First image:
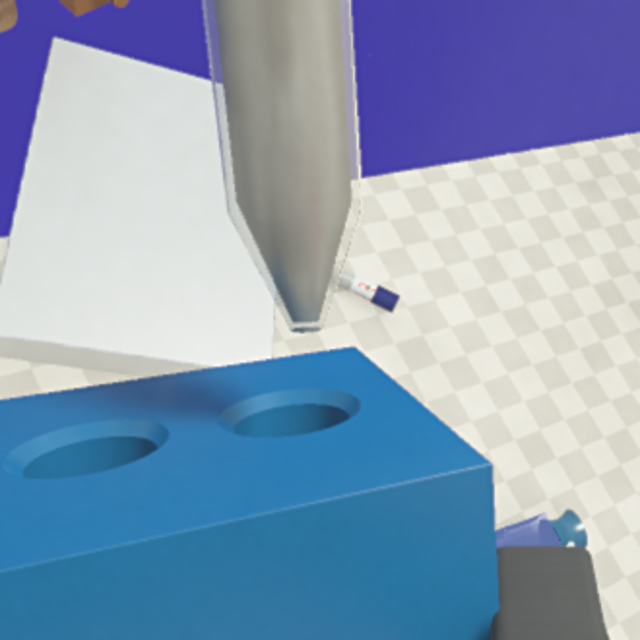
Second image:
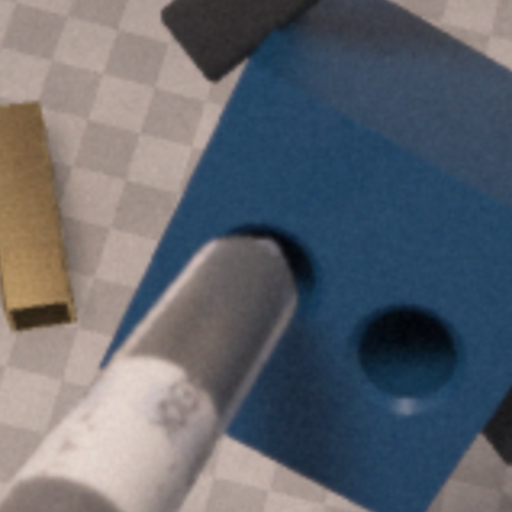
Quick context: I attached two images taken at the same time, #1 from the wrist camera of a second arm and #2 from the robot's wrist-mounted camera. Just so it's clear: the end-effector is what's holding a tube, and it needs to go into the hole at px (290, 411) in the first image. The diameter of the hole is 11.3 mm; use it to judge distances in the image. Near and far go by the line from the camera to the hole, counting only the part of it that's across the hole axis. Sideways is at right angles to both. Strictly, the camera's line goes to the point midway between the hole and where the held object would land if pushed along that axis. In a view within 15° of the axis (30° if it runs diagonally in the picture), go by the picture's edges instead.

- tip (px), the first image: (306,329)
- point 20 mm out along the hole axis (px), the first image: (258,196)
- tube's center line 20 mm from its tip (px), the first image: (283,69)
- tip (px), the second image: (267,252)
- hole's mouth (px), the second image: (263,281)
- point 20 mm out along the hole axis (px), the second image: (221,362)
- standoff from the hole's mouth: 9.7 mm
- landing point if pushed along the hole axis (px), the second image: (285,219)
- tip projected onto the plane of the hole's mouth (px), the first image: (320,435)
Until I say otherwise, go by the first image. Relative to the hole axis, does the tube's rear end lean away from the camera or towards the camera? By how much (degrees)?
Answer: away, 2°
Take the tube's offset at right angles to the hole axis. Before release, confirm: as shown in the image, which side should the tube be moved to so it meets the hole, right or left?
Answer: Left
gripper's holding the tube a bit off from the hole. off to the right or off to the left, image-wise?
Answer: to the right
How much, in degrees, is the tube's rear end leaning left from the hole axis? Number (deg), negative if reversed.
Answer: -3
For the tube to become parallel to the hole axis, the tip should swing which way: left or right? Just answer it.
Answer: right
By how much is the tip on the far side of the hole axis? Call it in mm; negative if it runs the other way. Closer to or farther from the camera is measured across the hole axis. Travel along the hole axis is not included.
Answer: -7.6
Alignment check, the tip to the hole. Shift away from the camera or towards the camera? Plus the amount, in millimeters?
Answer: away, 7.6 mm
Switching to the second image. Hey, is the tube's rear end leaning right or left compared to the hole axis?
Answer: left
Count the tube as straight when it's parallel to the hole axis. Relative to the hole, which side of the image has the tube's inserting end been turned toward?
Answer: Right
